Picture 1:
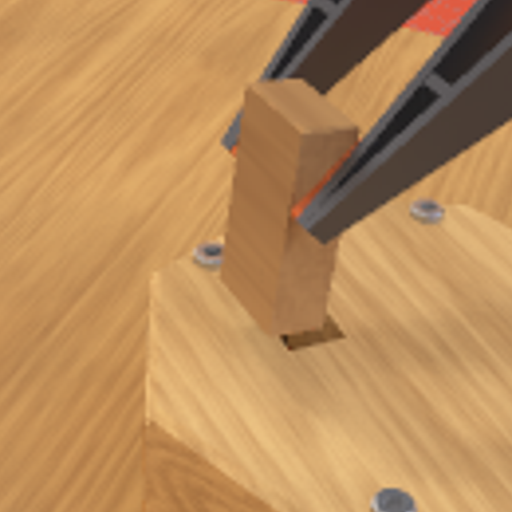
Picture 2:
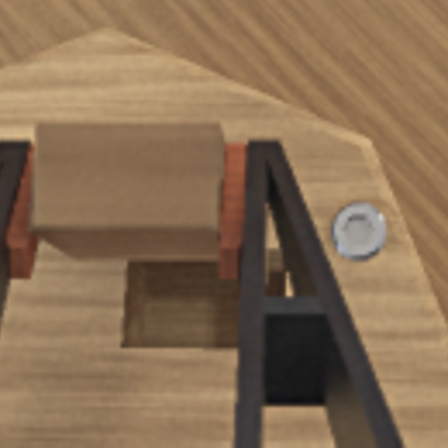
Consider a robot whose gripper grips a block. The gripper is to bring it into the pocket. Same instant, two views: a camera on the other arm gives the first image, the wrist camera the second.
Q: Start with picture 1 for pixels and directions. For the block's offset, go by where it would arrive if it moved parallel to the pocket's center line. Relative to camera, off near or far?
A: Near

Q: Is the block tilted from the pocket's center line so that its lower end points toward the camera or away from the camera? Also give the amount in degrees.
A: 6° toward

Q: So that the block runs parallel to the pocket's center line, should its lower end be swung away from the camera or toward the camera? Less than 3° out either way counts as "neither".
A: away

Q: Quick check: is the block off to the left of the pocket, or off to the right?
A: It's off to the left.

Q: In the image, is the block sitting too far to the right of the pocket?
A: No

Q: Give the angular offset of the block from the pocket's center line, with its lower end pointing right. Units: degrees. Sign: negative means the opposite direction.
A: -2

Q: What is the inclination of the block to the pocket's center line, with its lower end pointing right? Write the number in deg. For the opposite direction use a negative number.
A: -2

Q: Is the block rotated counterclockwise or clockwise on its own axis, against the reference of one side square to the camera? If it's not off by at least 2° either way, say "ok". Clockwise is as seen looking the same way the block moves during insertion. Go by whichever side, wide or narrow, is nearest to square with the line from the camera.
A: counterclockwise
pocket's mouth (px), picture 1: (293, 310)
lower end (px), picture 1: (269, 304)
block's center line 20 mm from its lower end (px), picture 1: (288, 187)
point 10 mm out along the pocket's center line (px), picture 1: (299, 259)
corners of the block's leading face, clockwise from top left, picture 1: (222, 281), (269, 274), (318, 329), (269, 337)
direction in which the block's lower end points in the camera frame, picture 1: [-0.11, 0.85, 0.51]
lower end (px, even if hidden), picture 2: (154, 214)
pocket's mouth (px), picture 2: (204, 297)
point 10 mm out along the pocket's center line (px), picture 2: (194, 283)
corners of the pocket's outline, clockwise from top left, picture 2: (127, 247), (286, 248), (284, 350), (121, 347)
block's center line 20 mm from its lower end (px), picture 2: (138, 192)
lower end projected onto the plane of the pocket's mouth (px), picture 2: (162, 226)
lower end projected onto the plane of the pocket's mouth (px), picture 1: (265, 339)

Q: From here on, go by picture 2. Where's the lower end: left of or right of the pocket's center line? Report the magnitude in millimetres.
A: 4.9 mm left
